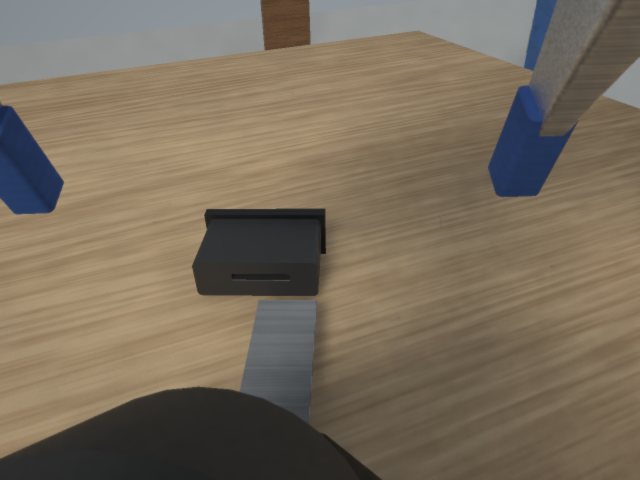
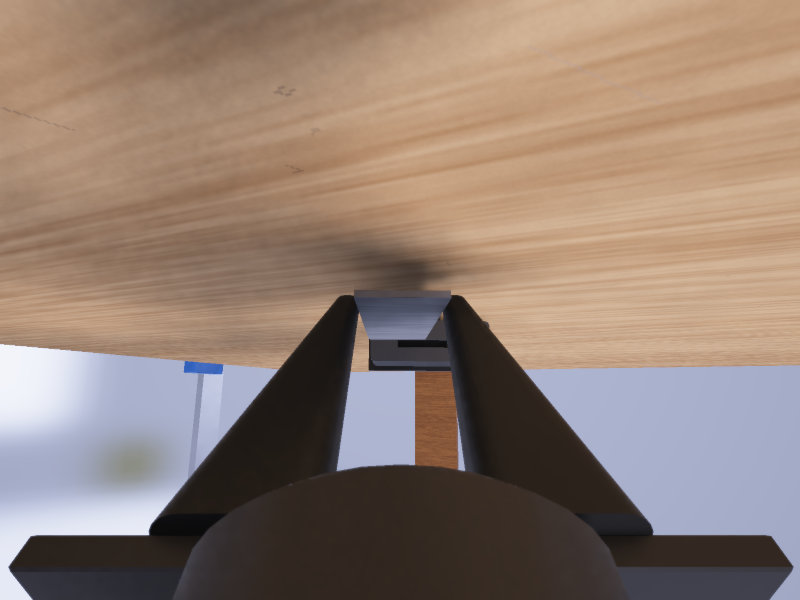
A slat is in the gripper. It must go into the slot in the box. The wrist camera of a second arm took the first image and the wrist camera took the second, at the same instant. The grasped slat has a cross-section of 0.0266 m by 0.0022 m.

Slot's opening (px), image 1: (260, 277)
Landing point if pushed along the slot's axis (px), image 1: (290, 279)
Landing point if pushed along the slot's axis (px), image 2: (396, 341)
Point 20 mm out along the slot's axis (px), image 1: (254, 305)
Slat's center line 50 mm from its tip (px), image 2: (399, 319)
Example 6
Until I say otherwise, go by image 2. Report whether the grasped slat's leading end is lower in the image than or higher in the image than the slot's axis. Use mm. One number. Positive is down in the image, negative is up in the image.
-1
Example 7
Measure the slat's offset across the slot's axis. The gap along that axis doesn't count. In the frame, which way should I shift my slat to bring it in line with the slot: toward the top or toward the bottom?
bottom
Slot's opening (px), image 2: (425, 343)
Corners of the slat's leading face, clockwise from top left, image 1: (258, 299), (316, 299), (316, 303), (259, 303)
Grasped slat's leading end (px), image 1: (287, 301)
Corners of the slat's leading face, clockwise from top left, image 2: (368, 334), (425, 334), (425, 339), (368, 339)
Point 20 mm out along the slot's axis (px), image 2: (428, 338)
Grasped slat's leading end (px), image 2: (397, 337)
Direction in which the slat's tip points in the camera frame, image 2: [-0.03, 0.21, 0.98]
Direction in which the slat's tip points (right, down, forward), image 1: [0.05, -0.55, 0.83]
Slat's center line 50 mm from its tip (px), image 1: (275, 392)
